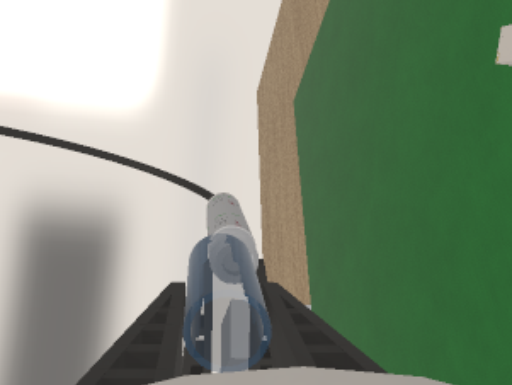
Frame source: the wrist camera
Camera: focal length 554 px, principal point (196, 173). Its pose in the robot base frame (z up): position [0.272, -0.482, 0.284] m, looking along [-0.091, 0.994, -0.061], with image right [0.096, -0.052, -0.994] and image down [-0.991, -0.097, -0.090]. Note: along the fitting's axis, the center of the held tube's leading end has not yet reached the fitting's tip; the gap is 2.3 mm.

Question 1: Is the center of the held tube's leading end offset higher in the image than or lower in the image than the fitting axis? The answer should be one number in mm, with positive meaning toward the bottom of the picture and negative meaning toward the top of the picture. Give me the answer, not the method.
-0.4

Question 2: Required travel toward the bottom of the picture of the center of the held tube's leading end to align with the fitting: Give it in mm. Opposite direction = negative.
0.4

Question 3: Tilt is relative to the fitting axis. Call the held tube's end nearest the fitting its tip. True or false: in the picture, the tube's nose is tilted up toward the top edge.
True

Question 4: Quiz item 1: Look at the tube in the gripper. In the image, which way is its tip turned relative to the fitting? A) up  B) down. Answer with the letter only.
A

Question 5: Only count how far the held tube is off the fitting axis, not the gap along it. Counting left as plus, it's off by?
4.4 mm

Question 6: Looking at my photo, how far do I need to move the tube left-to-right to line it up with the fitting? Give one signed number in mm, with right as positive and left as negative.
+4.4 mm

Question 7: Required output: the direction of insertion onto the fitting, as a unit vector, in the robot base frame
[0.00, 1.00, -0.07]

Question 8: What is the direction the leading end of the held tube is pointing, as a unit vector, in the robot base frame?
[0.06, 1.00, -0.06]

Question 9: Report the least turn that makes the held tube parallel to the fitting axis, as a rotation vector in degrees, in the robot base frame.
[-1, 0, 3]

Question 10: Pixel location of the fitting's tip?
(234, 263)

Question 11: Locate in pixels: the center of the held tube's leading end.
(220, 264)

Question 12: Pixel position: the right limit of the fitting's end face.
(254, 263)

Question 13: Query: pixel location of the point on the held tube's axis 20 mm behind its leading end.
(222, 288)

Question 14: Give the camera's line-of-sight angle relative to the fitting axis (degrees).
14.7

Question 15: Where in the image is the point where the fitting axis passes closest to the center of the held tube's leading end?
(235, 265)

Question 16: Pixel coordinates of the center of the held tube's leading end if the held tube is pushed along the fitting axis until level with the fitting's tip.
(220, 262)
